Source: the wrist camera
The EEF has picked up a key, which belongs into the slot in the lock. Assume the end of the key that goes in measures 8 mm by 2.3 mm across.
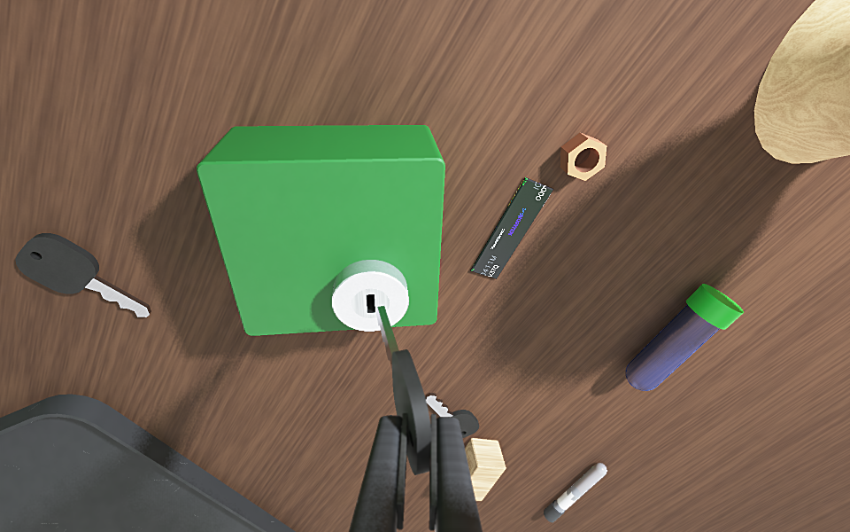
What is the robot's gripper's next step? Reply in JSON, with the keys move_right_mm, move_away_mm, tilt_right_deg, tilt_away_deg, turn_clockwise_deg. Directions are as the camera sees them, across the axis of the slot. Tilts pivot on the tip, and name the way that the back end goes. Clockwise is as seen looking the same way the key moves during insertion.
{"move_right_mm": -2.9, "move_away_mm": 10.1, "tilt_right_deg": -9, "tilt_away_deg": 2, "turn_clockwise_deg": 0}

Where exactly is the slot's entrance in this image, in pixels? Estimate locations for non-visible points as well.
(370, 303)

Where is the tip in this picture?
(379, 310)

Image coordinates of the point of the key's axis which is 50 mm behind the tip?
(420, 444)

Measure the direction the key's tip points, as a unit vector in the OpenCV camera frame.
[-0.28, -0.53, 0.80]

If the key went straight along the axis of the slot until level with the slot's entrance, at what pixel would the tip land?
(378, 281)
